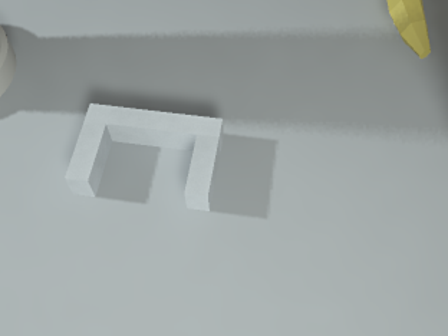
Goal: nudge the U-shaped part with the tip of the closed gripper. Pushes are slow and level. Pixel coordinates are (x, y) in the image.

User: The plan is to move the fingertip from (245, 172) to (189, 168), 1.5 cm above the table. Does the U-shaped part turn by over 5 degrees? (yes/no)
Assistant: yes

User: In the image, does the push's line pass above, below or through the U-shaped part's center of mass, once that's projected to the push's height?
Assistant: Below it

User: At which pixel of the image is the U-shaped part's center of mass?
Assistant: (151, 146)

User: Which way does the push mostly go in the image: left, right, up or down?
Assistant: left
